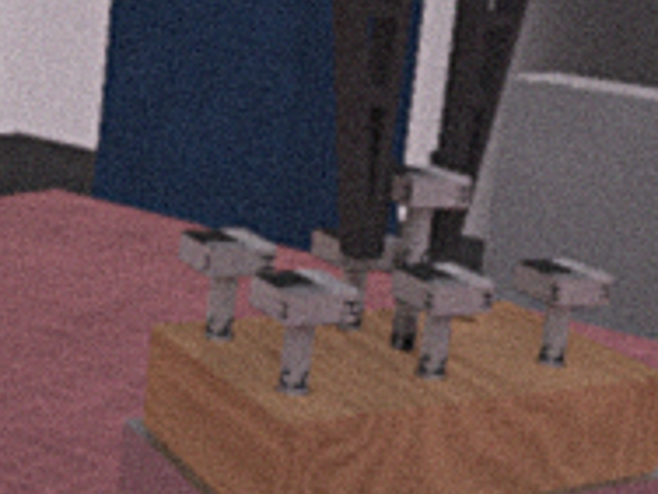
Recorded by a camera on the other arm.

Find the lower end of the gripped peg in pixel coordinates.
(403, 347)
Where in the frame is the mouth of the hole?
(463, 317)
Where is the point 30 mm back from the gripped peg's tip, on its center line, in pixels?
(421, 186)
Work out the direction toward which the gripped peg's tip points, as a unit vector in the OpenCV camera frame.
[-0.11, 0.99, 0.13]
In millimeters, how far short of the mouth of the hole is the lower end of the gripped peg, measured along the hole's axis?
0.2 mm
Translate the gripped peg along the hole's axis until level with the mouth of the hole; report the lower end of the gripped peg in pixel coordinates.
(402, 348)
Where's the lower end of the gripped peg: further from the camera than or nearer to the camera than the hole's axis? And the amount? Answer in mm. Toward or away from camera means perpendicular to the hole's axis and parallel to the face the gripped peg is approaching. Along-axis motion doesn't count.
Unclear from this view: probably between 33.0 mm nearer and 22.0 mm nearer. A closer look or another angle would help.
